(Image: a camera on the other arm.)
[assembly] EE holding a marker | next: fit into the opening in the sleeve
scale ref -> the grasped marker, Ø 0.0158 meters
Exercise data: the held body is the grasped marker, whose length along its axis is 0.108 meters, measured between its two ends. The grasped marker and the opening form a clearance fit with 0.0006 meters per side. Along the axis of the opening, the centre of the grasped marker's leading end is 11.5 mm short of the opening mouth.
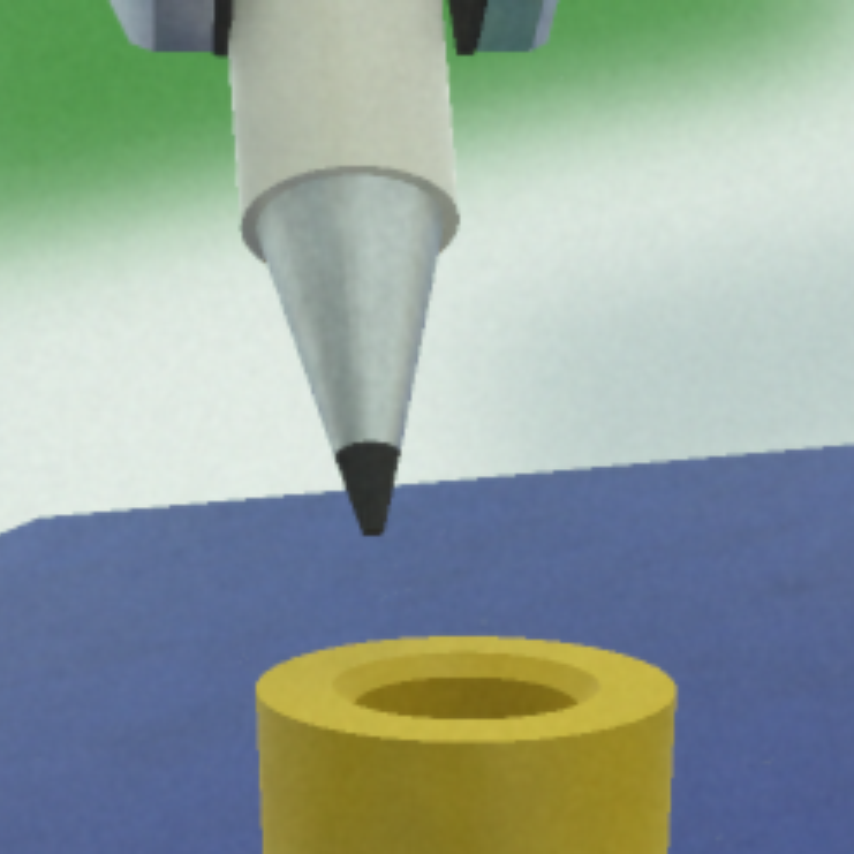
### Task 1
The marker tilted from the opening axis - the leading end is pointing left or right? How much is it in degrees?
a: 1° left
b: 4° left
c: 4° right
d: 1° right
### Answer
c
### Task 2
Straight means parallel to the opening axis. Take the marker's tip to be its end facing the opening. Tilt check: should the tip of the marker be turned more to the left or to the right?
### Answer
left
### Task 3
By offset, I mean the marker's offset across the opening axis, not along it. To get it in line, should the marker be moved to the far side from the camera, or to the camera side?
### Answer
To the far side from the camera, 2.4 mm.
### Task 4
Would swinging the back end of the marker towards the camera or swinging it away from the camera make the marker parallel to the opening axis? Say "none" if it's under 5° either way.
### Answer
towards
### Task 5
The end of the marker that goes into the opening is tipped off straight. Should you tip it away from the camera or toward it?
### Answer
away
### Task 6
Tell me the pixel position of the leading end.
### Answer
(373,532)
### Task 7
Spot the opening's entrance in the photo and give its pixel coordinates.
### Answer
(466,683)
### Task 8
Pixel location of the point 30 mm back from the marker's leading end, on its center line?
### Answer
(343,133)
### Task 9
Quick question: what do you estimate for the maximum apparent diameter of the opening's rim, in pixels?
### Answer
225 px
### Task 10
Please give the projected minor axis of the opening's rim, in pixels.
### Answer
56 px
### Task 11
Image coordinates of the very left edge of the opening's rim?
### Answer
(353,684)
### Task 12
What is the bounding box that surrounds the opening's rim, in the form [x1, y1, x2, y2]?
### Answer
[353, 657, 578, 713]
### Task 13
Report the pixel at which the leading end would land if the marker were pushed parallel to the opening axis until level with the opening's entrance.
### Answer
(376,692)
